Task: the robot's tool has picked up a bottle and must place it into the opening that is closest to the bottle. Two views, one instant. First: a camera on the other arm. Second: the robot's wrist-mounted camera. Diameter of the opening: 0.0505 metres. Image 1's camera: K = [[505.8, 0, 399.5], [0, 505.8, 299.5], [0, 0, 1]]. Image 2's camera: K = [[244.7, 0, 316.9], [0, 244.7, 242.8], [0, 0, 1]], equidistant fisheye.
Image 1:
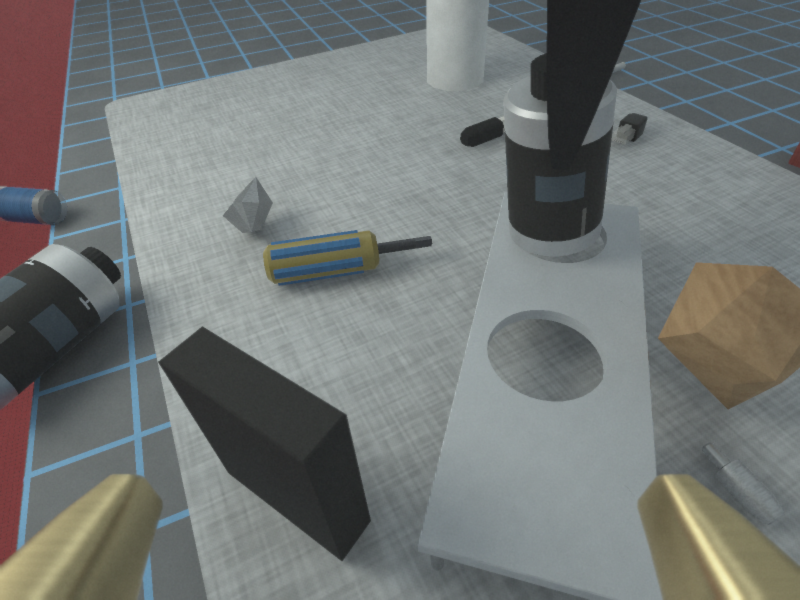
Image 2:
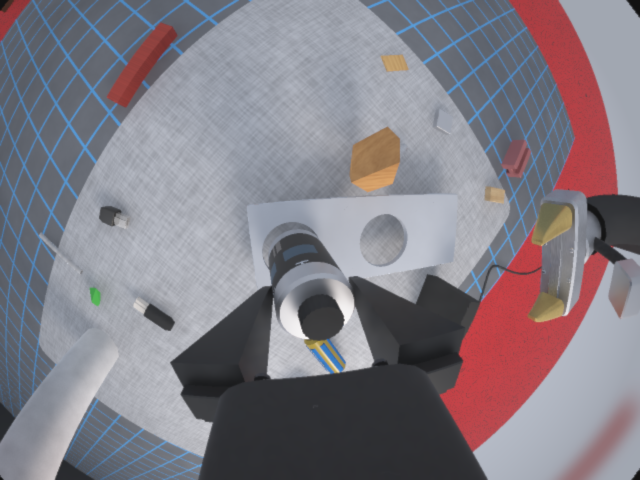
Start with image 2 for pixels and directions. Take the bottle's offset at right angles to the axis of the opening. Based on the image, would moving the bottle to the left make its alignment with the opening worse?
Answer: No
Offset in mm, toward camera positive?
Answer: -3.4 mm
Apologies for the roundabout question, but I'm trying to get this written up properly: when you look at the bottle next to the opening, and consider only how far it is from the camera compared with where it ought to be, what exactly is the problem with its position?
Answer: It's too far from the camera
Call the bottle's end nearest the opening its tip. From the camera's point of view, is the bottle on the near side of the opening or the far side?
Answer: The far side.
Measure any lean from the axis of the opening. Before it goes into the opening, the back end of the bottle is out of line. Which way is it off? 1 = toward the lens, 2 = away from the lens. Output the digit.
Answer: 2
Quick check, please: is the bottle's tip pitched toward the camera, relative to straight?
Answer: Yes
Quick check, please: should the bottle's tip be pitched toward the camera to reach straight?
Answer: No
